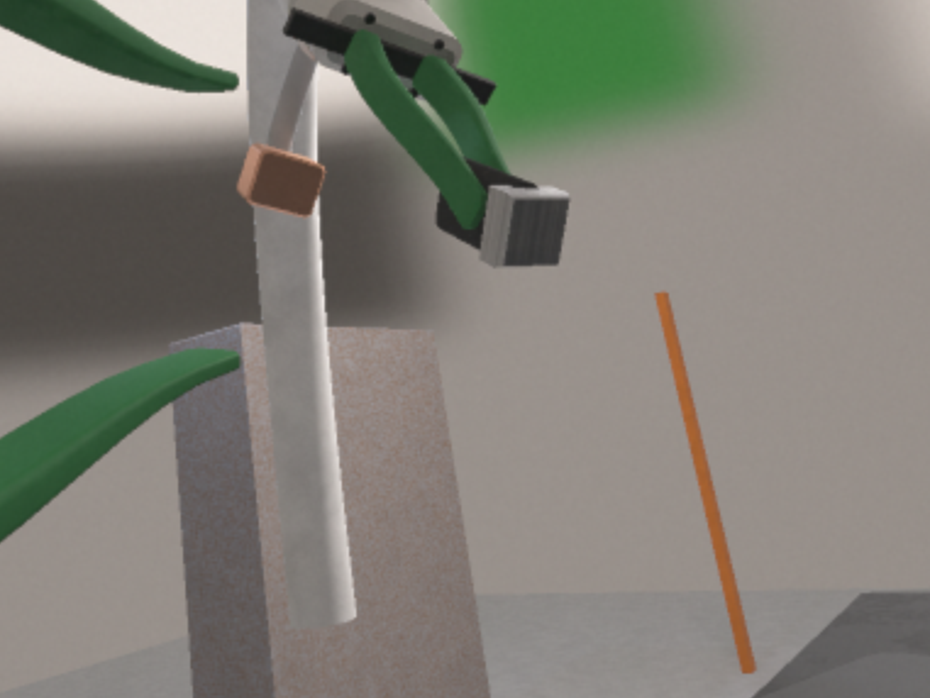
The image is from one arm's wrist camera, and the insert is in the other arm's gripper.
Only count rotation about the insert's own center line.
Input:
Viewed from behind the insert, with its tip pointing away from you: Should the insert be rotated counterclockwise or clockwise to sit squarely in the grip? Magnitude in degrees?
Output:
counterclockwise, 13 deg
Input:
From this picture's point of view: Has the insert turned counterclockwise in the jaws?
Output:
yes
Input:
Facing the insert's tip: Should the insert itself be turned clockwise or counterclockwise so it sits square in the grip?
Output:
clockwise
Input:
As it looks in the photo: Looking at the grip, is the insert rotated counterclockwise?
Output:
yes
